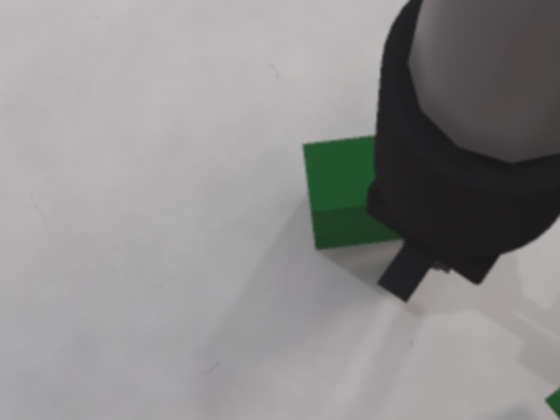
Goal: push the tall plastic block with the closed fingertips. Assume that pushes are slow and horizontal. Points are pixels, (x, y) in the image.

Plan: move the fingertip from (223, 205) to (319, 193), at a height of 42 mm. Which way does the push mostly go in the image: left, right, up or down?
right

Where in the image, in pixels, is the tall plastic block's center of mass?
(362, 193)

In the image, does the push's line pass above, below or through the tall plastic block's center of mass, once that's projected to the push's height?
Through it

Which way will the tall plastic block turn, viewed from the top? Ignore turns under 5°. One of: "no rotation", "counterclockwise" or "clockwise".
no rotation
